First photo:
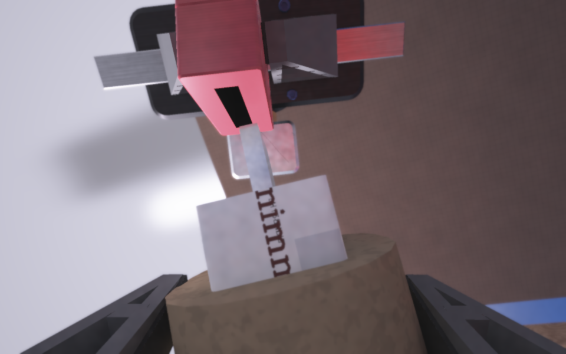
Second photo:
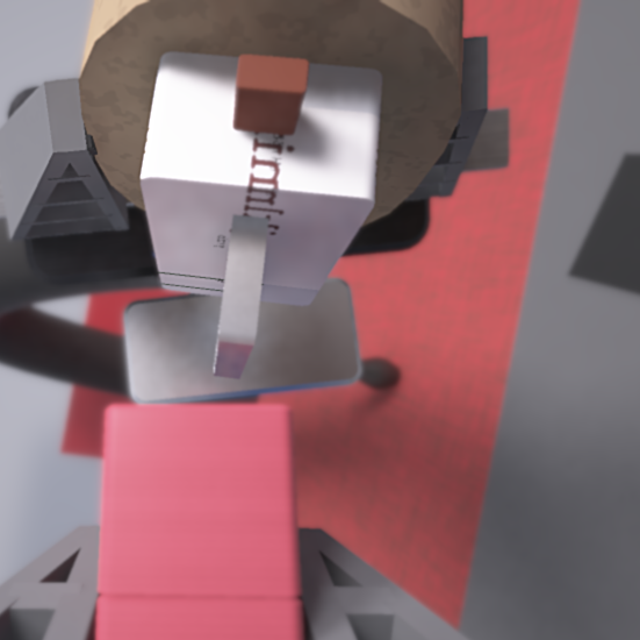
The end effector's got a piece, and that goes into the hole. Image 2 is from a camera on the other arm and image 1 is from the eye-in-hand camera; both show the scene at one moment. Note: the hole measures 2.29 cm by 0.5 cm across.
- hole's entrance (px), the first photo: [237, 110]
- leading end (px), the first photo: [254, 138]
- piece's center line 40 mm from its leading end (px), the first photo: [295, 315]
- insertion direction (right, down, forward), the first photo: [-0.10, -0.98, 0.18]
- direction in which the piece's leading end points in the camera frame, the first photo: [-0.23, -0.96, 0.13]
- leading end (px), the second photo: [230, 363]
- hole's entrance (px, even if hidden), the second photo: [198, 429]
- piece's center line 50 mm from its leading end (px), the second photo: [271, 15]
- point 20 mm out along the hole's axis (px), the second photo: [198, 267]
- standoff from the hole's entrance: 8.1 mm
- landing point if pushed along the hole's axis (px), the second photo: [231, 430]
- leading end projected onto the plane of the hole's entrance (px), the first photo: [252, 106]
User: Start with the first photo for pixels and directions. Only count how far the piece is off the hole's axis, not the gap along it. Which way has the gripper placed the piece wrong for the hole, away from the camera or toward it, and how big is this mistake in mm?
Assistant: Toward the camera, 2.0 mm.
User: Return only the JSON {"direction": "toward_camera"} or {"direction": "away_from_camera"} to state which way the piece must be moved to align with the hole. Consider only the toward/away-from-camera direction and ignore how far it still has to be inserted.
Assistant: {"direction": "away_from_camera"}
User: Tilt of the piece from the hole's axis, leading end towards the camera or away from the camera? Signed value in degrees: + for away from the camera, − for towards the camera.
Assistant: -2
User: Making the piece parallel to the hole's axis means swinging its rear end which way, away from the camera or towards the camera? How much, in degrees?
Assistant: towards, 2°
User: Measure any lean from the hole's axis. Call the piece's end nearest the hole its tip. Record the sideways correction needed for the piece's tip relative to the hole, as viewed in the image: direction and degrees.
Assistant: Right, 8°
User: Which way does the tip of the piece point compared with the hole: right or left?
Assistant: Left
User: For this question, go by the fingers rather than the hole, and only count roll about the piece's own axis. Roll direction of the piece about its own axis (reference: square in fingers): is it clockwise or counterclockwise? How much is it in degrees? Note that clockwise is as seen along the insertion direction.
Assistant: clockwise, 1°
